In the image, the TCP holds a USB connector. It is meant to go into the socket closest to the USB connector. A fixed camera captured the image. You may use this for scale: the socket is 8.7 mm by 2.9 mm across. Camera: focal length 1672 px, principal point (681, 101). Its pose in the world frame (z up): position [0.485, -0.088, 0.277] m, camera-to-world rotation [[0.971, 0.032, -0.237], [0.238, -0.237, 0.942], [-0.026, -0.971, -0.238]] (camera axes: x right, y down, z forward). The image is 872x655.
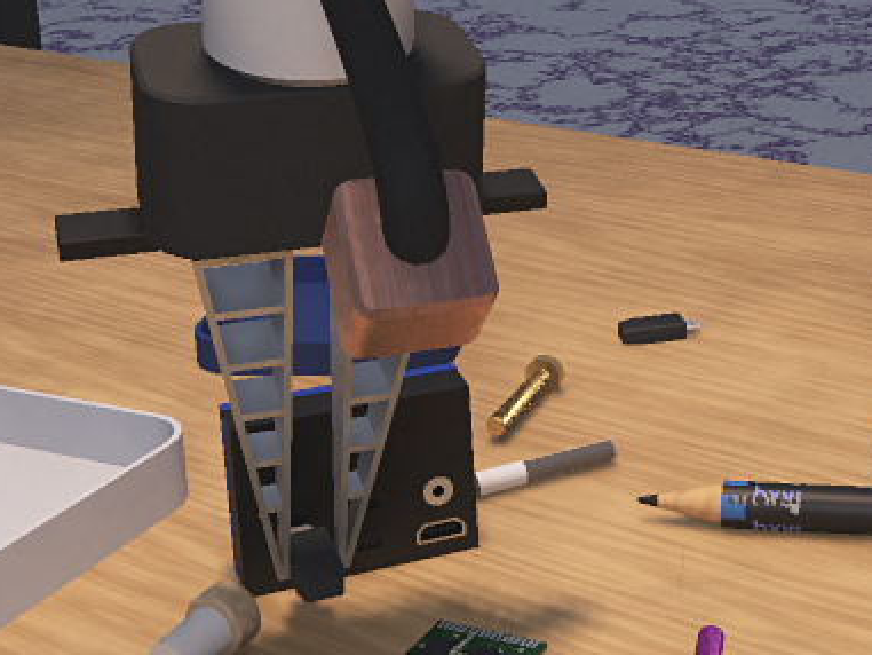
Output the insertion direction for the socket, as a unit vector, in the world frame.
[-0.60, 0.80, 0.00]
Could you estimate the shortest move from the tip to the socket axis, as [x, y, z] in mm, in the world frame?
[-0.1, -0.1, -0.9]
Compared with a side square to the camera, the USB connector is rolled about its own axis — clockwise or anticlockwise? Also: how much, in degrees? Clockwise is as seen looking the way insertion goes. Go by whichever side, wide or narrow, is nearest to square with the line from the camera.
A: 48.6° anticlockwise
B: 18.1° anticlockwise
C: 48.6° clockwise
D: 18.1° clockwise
D
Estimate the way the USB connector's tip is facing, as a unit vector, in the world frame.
[-0.62, 0.78, 0.08]
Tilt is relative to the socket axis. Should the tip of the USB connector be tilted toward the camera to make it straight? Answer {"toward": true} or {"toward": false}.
{"toward": false}
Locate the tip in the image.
(298, 530)
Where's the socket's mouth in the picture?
(293, 521)
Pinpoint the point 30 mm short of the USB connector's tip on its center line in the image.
(320, 580)
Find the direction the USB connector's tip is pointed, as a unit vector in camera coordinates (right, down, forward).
[-0.42, -0.28, 0.86]
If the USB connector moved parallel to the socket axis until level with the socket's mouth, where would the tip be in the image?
(293, 518)
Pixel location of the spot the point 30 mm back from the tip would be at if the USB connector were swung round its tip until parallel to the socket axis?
(317, 574)
